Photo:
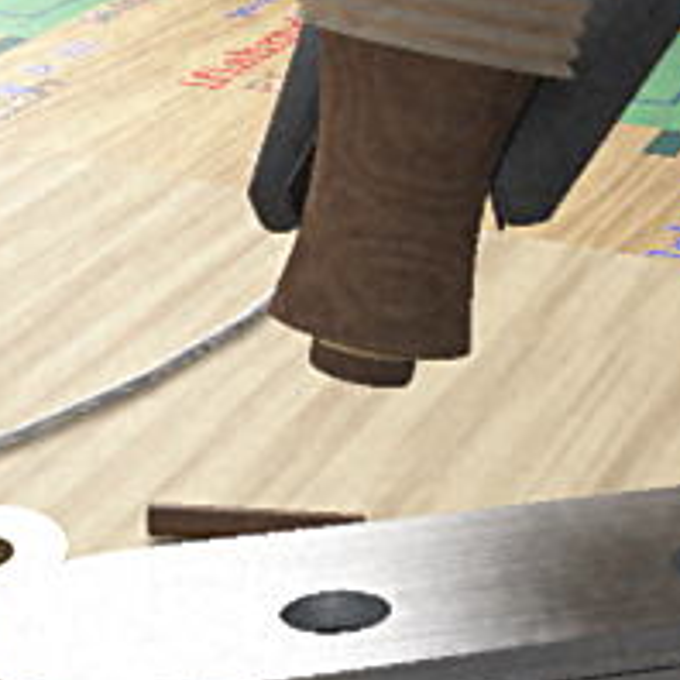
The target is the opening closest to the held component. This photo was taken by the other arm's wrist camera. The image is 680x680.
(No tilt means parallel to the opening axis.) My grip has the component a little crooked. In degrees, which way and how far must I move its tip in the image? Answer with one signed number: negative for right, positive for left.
-15°
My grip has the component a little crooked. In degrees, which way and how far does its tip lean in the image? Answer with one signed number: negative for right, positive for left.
15°
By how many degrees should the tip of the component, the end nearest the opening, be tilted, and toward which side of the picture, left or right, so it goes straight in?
15° to the right
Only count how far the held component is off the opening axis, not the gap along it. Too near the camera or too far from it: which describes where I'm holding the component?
Too far from it.
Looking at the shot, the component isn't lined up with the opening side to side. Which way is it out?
Right
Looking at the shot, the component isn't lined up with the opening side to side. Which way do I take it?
Left
